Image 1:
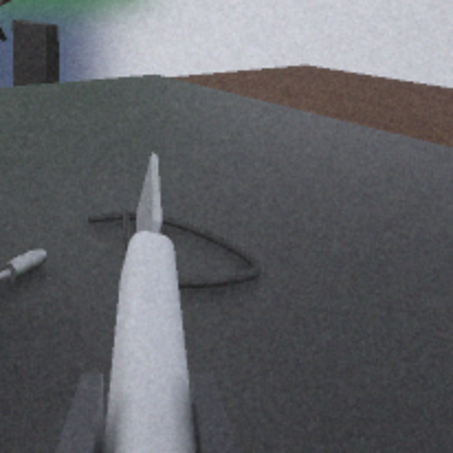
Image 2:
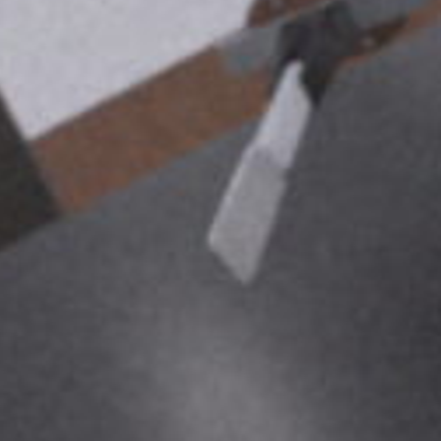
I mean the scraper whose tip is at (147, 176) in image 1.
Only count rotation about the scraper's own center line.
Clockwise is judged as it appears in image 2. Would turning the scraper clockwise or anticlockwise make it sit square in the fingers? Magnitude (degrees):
clockwise, 14 deg
